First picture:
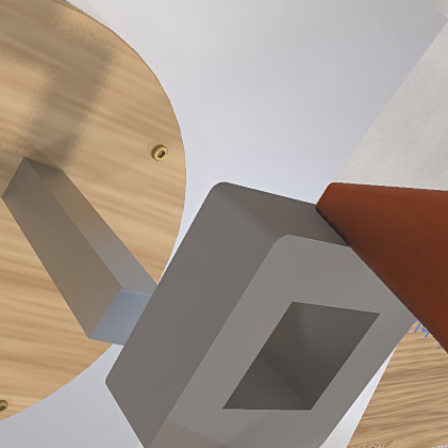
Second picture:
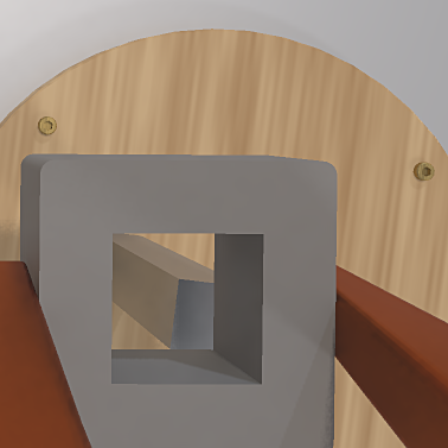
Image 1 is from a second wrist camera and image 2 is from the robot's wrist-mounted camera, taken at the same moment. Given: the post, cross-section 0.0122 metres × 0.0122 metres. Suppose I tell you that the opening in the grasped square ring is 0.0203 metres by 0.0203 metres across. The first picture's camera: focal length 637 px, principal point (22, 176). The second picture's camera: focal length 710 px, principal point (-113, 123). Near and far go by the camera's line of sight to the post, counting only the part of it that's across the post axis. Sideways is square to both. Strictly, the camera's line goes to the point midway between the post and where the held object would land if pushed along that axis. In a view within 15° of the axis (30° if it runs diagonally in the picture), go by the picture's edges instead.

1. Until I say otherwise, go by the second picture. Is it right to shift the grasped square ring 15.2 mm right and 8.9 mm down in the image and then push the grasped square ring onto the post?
Not yet. Roll the grasped square ring 7 degrees clockwise, as seen from its rear end. Then make that move, and push it straight on.
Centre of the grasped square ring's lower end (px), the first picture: (243, 300)
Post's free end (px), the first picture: (129, 318)
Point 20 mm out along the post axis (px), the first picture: (188, 400)
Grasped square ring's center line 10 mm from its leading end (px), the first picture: (283, 341)
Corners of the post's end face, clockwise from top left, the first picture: (122, 287), (169, 299), (136, 348), (88, 338)
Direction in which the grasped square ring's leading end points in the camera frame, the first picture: [-0.34, -0.48, 0.81]
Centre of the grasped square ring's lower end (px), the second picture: (148, 283)
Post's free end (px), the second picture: (209, 318)
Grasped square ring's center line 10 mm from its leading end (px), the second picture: (174, 300)
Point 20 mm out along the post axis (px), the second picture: (272, 358)
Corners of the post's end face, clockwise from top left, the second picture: (178, 278), (249, 287), (240, 357), (170, 349)
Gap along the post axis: 12.4 mm
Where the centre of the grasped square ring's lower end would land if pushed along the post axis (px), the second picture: (121, 266)
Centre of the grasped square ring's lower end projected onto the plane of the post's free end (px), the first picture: (202, 258)
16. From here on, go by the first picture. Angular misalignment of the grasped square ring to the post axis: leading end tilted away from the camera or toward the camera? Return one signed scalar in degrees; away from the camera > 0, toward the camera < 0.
0
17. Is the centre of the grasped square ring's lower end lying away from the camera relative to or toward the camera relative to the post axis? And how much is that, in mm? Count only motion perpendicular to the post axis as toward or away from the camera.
Toward, 0.3 mm
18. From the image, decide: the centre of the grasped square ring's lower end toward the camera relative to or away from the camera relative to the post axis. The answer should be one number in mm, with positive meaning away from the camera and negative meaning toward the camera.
-0.3
